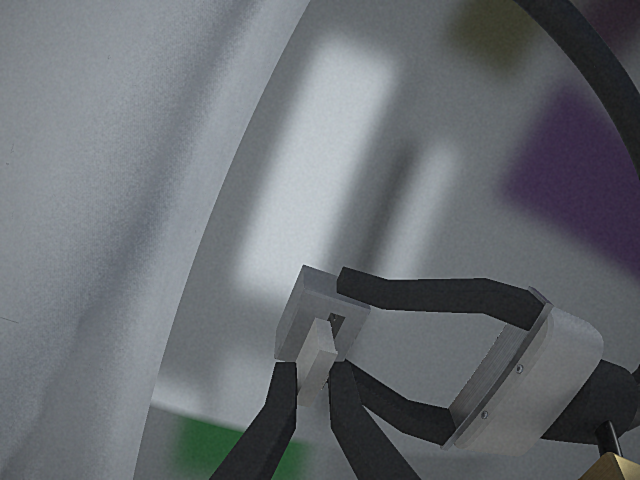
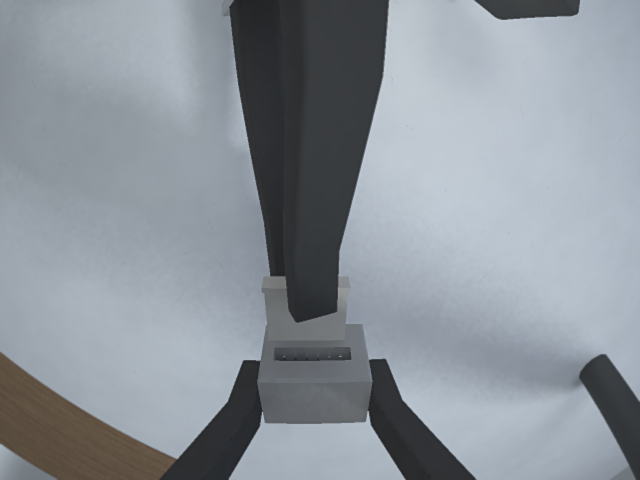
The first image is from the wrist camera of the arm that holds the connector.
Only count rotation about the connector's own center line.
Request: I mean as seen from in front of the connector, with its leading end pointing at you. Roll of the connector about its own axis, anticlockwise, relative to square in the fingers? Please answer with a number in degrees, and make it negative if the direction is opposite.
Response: 21.1

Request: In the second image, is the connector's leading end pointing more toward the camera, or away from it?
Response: Away

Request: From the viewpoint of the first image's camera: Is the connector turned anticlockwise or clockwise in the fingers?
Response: Clockwise
